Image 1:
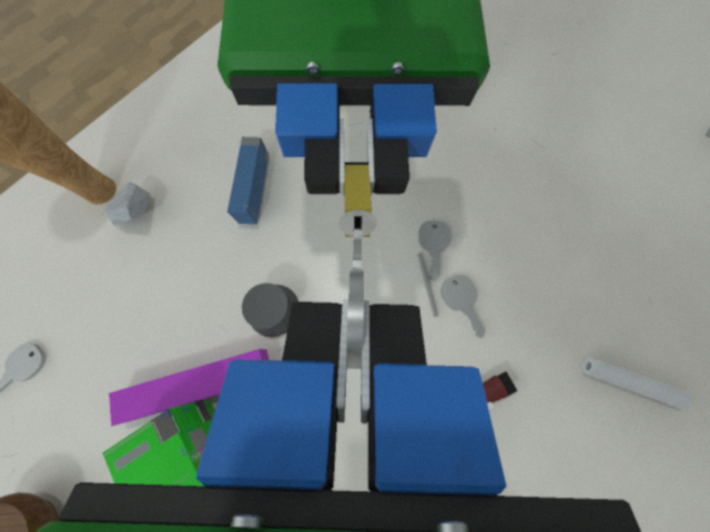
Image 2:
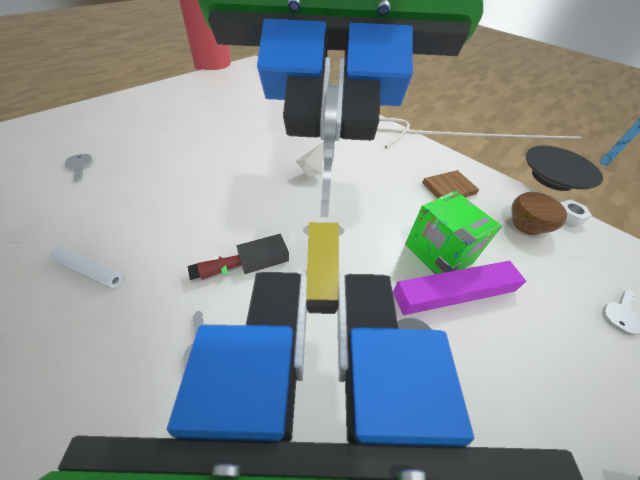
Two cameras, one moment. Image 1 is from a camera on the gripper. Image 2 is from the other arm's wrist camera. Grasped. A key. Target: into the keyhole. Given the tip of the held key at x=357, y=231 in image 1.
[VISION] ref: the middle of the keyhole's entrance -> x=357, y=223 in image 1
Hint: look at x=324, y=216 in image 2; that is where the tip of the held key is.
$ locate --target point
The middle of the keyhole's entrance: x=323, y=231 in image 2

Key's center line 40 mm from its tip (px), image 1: x=355, y=332
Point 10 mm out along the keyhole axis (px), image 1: x=358, y=245
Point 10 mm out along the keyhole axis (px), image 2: x=324, y=204
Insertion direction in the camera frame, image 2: [-0.02, 0.94, -0.35]
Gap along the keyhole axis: 4.9 mm
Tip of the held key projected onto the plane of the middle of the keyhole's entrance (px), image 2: x=324, y=229
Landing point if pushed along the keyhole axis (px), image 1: x=357, y=221

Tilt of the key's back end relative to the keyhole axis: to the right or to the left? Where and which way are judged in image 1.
Left

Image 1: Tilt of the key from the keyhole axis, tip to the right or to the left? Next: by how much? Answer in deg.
Right, 2°

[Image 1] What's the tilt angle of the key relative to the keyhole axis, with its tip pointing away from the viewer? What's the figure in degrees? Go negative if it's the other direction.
6

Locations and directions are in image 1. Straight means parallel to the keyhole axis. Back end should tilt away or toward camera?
away

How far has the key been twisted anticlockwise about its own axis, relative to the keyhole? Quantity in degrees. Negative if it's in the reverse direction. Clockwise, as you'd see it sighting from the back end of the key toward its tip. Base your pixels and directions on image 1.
0

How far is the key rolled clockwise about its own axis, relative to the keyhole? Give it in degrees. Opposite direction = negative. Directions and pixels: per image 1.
0

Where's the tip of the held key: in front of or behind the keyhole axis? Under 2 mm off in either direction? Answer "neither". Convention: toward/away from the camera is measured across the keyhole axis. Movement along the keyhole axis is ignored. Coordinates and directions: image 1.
neither
